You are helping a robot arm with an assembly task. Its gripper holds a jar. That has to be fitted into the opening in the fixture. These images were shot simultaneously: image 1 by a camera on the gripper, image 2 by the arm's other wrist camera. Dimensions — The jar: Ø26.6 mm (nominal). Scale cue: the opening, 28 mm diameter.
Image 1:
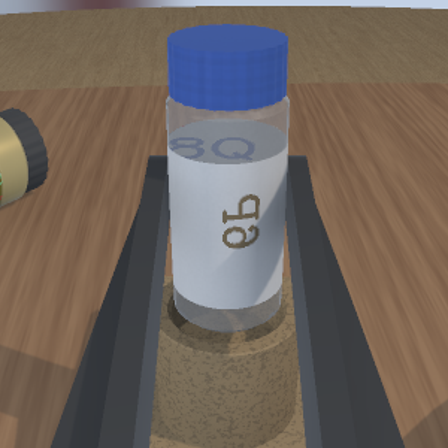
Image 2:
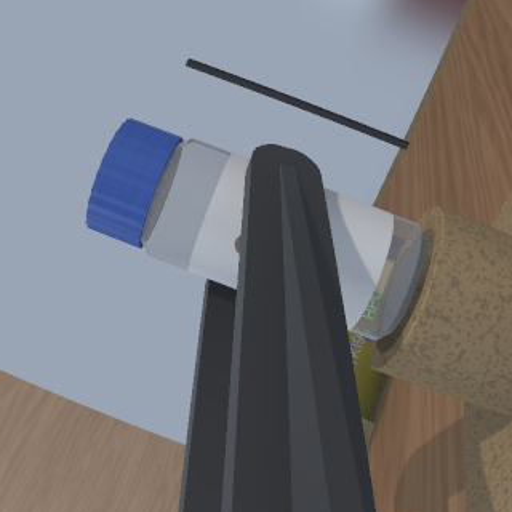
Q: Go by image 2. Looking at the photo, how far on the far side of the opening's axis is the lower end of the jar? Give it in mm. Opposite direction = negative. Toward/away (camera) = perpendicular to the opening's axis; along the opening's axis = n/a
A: +0.4

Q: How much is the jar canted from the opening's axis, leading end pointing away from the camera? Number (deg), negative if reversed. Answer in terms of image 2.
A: 0.0

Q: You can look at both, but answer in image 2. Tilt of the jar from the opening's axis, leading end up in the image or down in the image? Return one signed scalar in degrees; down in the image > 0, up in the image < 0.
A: 0.0

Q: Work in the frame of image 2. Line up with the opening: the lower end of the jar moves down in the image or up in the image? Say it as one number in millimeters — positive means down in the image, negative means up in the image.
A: +0.4
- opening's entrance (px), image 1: (227, 306)
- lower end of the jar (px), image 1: (227, 304)
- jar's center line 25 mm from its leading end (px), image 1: (227, 217)
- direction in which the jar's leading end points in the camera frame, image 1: [0.00, 0.91, 0.41]
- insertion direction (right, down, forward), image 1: [0.00, 0.91, 0.41]
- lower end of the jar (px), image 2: (403, 284)
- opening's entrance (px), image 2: (404, 287)
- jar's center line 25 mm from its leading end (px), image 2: (296, 244)
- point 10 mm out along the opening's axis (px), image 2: (361, 271)
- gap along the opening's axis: 0.2 mm
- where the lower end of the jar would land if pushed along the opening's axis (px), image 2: (404, 285)
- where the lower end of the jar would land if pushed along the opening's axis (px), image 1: (227, 304)

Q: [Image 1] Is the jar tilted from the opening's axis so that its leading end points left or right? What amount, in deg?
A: 0.0°

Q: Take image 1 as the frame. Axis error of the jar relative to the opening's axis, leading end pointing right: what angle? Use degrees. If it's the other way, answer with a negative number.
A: 0.0
